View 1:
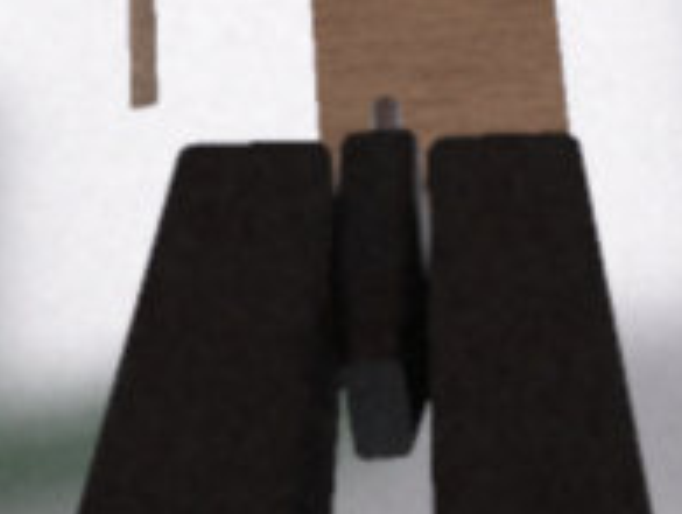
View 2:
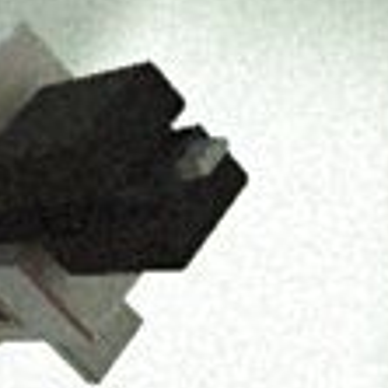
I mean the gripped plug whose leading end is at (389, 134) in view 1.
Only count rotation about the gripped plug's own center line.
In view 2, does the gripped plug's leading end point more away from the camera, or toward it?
toward
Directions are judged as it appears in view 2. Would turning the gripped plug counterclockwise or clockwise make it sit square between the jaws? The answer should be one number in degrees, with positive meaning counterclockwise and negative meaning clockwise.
4
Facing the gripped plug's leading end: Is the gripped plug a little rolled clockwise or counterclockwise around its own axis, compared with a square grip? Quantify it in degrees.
clockwise, 4°
